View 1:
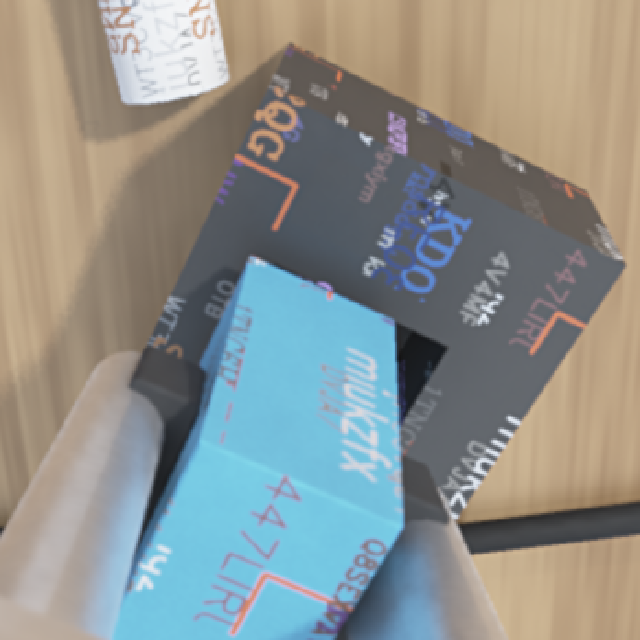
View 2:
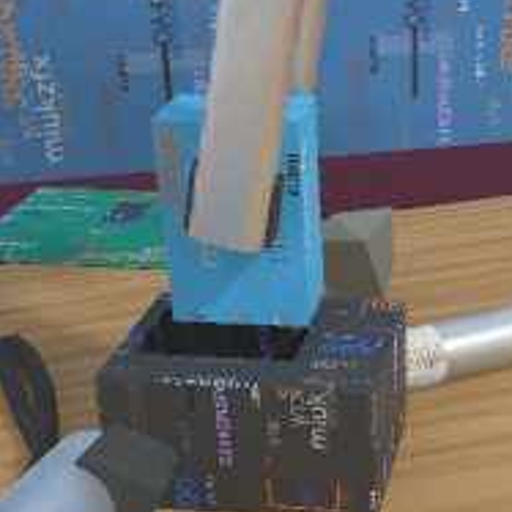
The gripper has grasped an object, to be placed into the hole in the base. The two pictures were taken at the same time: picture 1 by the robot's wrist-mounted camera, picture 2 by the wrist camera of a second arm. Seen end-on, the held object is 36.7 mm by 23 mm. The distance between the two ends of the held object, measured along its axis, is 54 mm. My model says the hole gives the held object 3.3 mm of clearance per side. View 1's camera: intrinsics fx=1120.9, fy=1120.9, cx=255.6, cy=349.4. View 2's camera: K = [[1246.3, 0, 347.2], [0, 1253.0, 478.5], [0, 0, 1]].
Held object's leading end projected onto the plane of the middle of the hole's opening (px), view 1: x=274, y=373
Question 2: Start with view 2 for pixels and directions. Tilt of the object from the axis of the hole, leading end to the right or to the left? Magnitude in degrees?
0°
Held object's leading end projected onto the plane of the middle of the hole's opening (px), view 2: x=251, y=324
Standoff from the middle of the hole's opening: 5.1 mm
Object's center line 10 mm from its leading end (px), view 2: x=247, y=272
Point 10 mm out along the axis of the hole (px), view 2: x=224, y=298
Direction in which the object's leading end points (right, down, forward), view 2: [0.03, 0.85, 0.52]
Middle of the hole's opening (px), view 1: x=299, y=417
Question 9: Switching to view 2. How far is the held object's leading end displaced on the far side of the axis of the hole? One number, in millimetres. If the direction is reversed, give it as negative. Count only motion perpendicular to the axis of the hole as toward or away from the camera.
+5.1
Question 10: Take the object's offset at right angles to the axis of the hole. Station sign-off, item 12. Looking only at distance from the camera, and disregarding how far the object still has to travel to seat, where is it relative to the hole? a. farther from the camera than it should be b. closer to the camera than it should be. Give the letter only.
a
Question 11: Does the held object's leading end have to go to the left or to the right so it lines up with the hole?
Left
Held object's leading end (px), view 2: x=250, y=306
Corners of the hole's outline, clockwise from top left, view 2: x=166, y=308, x=316, y=315, x=293, y=361, x=132, y=352
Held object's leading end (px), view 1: x=271, y=388
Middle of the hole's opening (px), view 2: x=227, y=333
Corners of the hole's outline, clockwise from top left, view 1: x=273, y=262, x=449, y=347, x=322, y=554, x=162, y=480
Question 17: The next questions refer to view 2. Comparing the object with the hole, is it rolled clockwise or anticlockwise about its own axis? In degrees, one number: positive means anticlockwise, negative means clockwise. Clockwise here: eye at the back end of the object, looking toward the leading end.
+1
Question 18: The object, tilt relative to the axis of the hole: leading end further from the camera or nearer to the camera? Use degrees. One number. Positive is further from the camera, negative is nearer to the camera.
+1
